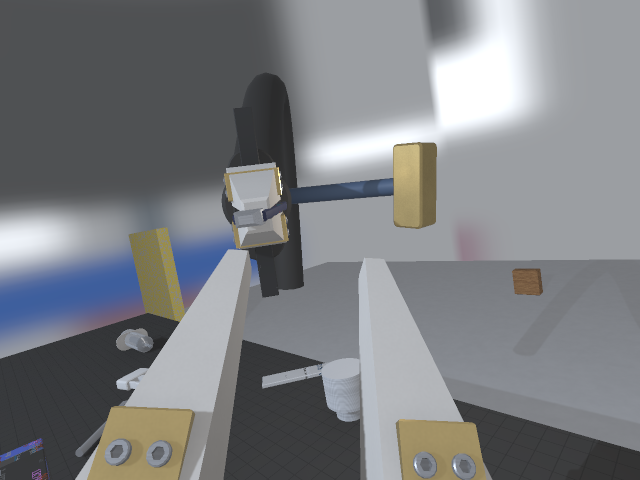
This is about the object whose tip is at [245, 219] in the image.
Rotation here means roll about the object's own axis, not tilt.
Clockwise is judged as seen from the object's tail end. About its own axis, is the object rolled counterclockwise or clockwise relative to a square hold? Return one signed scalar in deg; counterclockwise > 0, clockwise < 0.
-1
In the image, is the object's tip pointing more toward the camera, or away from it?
toward
